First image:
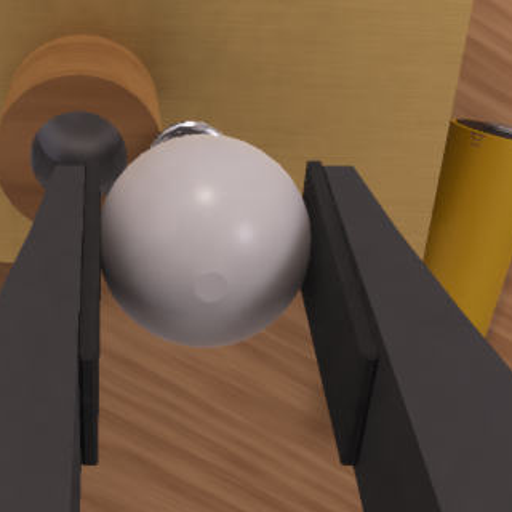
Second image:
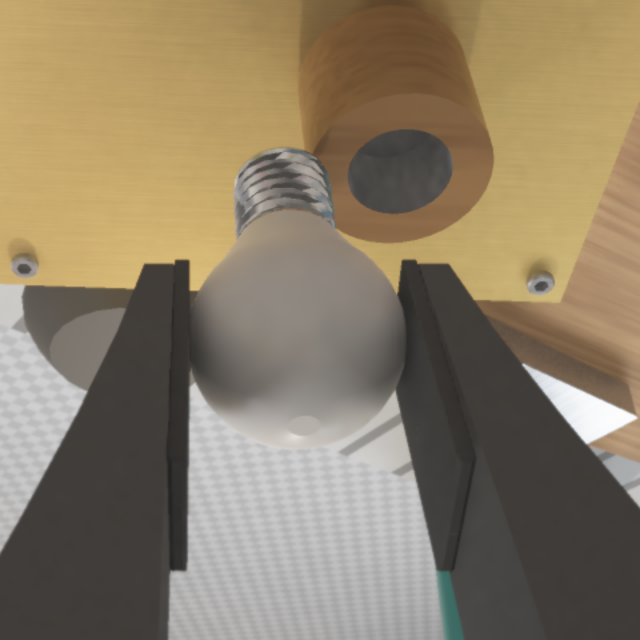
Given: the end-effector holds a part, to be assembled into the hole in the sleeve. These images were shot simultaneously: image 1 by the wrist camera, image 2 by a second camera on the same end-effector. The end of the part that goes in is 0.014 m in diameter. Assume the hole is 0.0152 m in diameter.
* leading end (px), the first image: (190, 162)
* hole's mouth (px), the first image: (78, 157)
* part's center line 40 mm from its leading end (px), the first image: (208, 272)
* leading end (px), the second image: (281, 182)
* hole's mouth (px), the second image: (400, 172)
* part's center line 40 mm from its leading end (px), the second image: (301, 398)
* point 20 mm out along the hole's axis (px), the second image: (418, 265)
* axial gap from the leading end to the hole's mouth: 2.2 mm
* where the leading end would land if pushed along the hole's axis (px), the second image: (280, 173)
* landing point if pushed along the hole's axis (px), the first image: (189, 157)
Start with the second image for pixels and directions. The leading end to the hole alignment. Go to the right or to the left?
right
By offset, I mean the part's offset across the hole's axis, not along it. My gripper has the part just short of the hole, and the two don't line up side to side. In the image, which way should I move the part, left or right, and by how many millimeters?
Right, 17.0 mm
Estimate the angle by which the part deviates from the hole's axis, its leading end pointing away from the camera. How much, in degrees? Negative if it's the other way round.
-2
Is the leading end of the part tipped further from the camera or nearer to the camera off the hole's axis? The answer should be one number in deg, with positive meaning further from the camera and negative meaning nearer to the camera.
-2
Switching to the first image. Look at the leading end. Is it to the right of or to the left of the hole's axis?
right
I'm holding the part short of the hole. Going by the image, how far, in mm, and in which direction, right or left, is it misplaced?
17.3 mm, right
